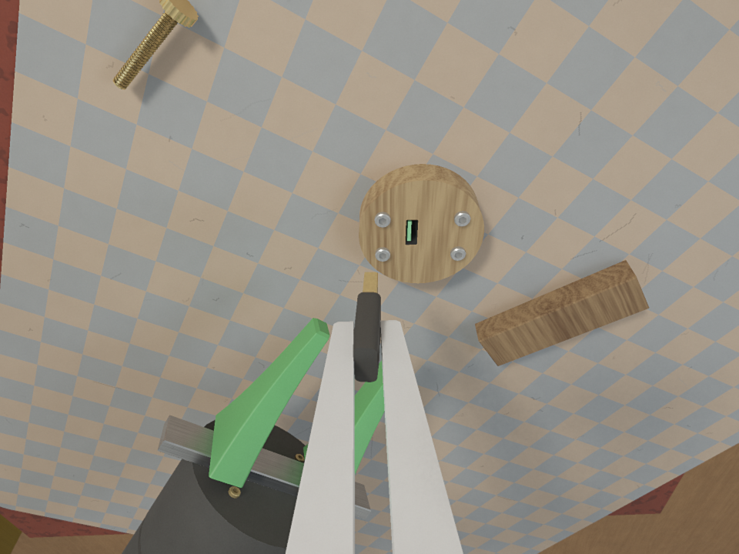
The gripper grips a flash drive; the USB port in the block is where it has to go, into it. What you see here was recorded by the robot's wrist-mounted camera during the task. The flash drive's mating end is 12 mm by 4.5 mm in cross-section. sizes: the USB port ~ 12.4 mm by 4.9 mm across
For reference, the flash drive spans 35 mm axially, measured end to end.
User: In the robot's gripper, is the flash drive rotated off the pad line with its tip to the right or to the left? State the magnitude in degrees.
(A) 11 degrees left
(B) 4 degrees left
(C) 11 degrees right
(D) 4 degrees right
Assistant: D
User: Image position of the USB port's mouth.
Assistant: [411, 232]
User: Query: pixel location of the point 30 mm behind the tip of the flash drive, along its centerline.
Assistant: [366, 352]
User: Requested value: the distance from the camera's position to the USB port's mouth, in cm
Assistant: 20.5 cm
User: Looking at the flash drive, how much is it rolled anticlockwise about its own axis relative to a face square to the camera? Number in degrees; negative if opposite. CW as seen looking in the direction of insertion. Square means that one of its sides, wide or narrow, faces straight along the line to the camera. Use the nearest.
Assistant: 4
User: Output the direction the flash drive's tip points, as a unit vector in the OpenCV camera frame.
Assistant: [0.05, -0.64, 0.76]
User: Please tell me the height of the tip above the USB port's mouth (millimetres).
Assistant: 39 mm
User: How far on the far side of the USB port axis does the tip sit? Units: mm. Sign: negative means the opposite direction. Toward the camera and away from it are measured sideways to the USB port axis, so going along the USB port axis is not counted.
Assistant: -7
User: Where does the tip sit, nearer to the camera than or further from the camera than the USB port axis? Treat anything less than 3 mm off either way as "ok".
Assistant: nearer
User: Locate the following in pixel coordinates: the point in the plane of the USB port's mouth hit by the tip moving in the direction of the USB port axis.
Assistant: [371, 220]
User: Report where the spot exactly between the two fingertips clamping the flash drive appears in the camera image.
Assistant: [367, 326]
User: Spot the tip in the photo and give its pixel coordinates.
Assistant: [371, 285]
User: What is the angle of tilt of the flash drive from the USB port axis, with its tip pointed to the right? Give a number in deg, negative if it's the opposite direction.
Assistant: 3
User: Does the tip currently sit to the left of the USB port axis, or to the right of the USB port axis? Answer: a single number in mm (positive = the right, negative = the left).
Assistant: -16
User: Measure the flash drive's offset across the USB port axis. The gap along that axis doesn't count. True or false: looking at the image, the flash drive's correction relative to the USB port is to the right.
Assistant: True
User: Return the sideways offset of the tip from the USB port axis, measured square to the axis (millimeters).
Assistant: 17 mm
